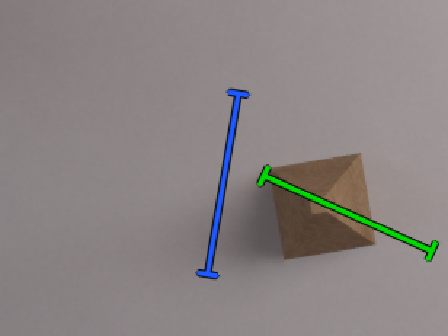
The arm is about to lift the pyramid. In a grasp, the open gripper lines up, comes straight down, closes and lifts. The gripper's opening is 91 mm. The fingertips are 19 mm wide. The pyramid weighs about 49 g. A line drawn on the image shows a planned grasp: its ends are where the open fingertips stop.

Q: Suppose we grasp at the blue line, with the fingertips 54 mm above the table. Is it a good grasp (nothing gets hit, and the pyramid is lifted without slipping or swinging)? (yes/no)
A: no
